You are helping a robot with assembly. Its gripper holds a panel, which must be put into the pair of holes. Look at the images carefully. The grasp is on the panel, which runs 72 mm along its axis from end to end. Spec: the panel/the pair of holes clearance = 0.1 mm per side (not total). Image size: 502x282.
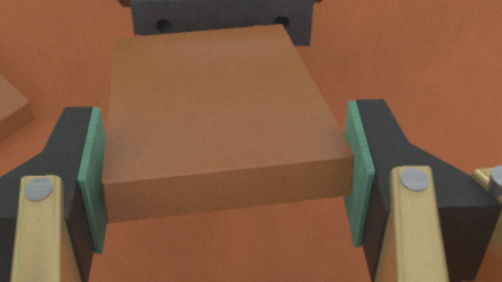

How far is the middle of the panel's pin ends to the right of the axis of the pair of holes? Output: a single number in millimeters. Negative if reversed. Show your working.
Tip at (198, 36), pair of holes at (222, 24)
Gap along the axis ≈ 4.2 mm
Pushed straight in, it lands at (198, 27)
Its miss has a component of 23.9 px left
Scale that way ≈ 3.3 px/mm
Offset = 23.9 / 3.3 = 7.2 mm
So: -7.2

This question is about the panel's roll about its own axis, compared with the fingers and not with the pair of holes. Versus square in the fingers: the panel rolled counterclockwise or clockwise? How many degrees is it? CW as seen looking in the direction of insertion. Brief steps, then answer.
Across its tip, its midline runs from (130, 42) to (264, 30)
Square in the fingers, that would run from (130, 41) to (264, 31)
So it's rolled about 1° counterclockwise
So: 1° counterclockwise

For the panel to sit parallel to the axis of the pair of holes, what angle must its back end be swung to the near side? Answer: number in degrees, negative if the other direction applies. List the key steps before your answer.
If it were straight, the panel would be seen about 39° from end-on
It's seen about 24° from end-on
Its back end leans 39 - 24 = 15° to the near side, so its tip points to the far side
So: -15

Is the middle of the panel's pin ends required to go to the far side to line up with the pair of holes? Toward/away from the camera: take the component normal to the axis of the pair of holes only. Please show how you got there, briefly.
Tip at (198, 36), pair of holes at (222, 24)
Gap along the axis ≈ 4.2 mm
Pushed straight in, it lands at (198, 27)
Its miss has a component of 3.4 px to the far side
Scale that way ≈ 2.62 px/mm
Offset = 3.4 / 2.62 = 1.3 mm
So: no

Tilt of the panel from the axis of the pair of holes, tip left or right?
left

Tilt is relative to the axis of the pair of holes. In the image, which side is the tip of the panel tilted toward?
Left
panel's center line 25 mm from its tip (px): (206, 75)
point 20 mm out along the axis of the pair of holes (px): (223, 68)
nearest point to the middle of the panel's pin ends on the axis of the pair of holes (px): (222, 33)
